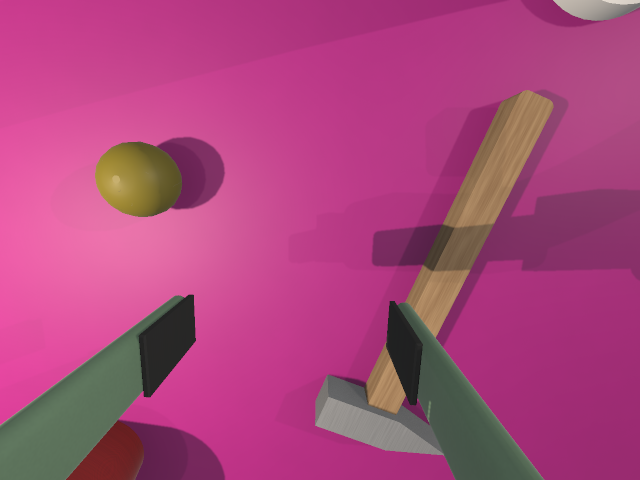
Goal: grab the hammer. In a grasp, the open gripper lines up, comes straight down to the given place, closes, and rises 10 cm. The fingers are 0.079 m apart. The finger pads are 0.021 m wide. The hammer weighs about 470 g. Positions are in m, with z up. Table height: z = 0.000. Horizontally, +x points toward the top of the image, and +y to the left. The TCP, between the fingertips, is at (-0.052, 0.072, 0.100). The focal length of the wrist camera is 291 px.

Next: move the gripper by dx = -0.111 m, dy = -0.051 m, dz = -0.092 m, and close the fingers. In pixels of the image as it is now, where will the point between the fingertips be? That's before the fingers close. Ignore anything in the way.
(370, 399)

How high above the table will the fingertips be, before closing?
0.007 m

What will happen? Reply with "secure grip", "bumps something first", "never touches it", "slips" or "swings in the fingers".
bumps something first

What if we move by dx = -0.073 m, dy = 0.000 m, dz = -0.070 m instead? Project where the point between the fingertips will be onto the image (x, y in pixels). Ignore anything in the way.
(303, 373)

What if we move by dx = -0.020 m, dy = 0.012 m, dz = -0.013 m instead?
(269, 347)

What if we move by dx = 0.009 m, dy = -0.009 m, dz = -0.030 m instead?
(314, 277)

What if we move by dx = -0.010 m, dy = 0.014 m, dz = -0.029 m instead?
(270, 314)

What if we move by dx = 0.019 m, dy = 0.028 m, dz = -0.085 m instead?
(261, 239)

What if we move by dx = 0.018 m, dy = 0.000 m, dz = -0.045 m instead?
(298, 252)

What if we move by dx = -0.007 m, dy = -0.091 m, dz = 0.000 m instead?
(510, 336)

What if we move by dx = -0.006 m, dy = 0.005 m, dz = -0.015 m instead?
(283, 318)
